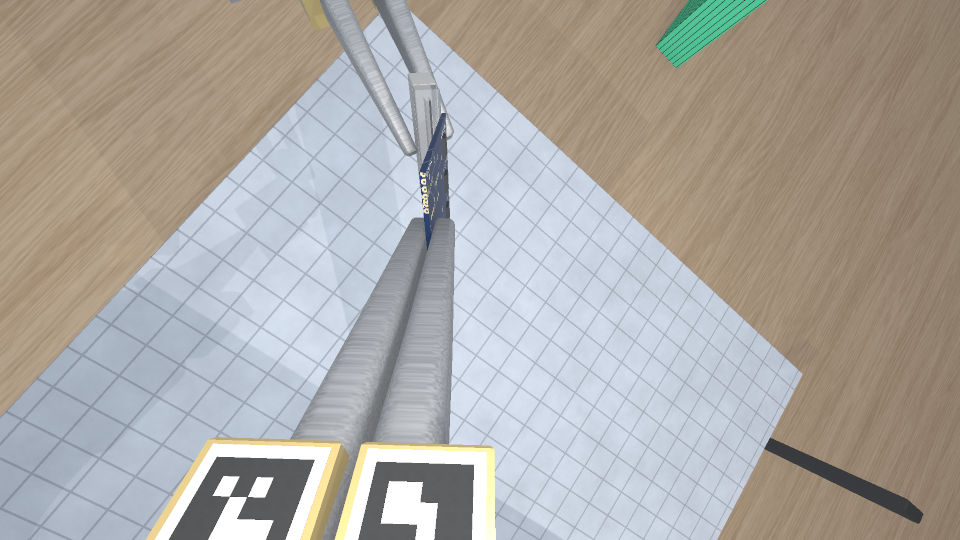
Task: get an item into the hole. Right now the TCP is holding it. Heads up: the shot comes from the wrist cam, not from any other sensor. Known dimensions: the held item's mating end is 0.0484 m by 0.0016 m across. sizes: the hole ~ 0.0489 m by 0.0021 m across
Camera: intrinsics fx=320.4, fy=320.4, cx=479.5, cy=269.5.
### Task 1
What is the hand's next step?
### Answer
Swing the item's rear end 15° right and 9° to the far side, pivoting on its leading end. Shift the item 4 mm left and 2 mm to the near side. Then guide it straight in.
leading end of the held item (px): [446, 172]
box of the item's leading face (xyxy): [441, 114, 450, 219]
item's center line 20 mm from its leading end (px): [441, 194]
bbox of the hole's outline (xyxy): [425, 100, 437, 204]
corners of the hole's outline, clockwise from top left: [425, 101], [430, 100], [437, 203], [433, 204]
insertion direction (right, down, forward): [-0.27, -0.70, 0.66]
